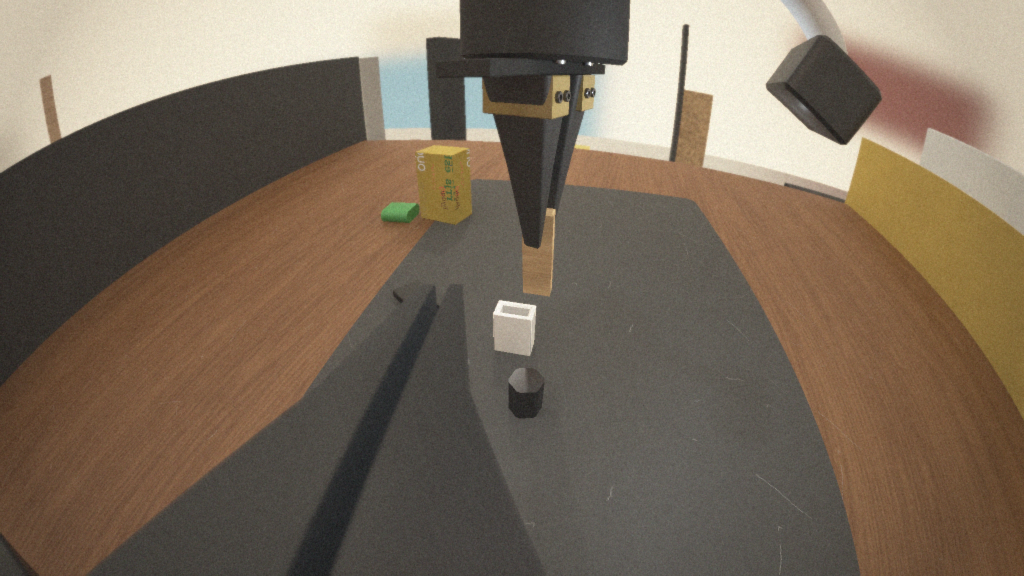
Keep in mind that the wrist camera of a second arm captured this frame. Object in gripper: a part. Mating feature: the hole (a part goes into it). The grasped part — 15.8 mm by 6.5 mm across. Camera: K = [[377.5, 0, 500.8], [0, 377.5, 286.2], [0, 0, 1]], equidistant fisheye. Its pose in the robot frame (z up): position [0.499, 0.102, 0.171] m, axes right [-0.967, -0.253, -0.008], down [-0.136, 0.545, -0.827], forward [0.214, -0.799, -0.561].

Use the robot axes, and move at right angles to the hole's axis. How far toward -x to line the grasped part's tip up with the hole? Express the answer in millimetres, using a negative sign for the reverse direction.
-13.1

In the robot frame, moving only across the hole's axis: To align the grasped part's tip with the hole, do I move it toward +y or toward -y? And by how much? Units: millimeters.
+y, 0.6 mm
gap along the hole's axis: 15.1 mm
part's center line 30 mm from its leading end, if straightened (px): (539, 246)

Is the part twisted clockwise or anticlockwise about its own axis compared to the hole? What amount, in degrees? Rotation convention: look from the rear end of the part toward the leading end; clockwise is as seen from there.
0°
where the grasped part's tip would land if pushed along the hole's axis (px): (536, 312)

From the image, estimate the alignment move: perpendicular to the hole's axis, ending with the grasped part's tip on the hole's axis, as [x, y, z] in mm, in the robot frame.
[13.1, 0.6, 0.0]

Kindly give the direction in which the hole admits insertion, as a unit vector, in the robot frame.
[0.00, 0.00, -1.00]

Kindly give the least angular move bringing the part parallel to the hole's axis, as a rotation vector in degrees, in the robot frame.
[10, 0, 0]
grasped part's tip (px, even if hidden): (537, 291)

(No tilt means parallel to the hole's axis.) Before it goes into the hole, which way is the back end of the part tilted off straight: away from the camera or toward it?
The back end is tilted 10° toward the camera.

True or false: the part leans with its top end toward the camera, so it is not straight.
True
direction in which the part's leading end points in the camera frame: [0.05, 0.72, 0.69]

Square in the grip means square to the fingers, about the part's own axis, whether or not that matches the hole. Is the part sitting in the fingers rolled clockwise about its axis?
no
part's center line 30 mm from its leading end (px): (538, 251)
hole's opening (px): (515, 309)
